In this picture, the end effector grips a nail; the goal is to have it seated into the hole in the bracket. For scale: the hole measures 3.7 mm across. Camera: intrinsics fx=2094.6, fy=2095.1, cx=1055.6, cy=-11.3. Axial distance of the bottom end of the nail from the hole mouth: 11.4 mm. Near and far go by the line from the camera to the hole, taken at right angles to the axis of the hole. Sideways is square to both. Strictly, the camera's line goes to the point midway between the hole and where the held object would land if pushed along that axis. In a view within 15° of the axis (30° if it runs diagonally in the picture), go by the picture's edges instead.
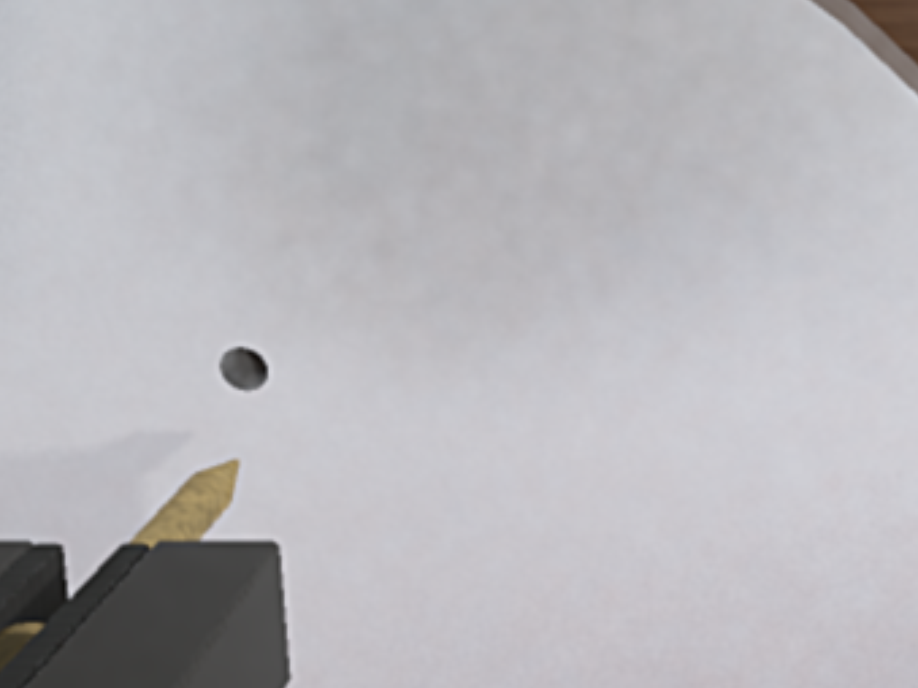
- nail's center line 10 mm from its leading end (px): (177, 527)

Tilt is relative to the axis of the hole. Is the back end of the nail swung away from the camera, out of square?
No

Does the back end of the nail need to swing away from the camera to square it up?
Yes
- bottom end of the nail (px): (236, 461)
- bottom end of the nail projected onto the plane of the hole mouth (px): (300, 379)
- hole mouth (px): (244, 369)
